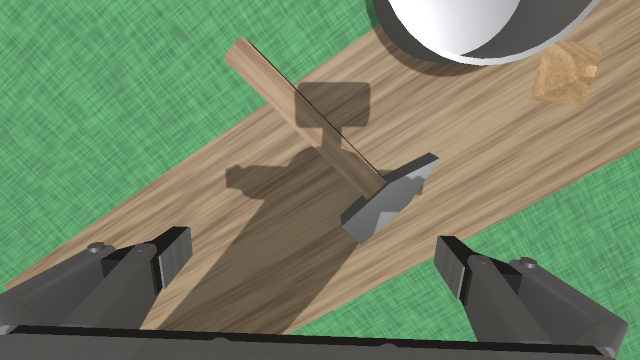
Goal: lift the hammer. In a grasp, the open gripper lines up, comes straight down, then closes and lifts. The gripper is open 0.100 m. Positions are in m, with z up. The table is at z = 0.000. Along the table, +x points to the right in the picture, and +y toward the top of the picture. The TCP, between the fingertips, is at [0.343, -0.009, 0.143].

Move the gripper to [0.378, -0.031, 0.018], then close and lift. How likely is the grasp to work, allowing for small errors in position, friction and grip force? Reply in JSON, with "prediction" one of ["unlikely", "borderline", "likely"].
{"prediction": "borderline"}

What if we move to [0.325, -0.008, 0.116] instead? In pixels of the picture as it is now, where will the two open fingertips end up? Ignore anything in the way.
[179, 212] and [380, 219]

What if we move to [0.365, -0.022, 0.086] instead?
[271, 215] and [436, 221]
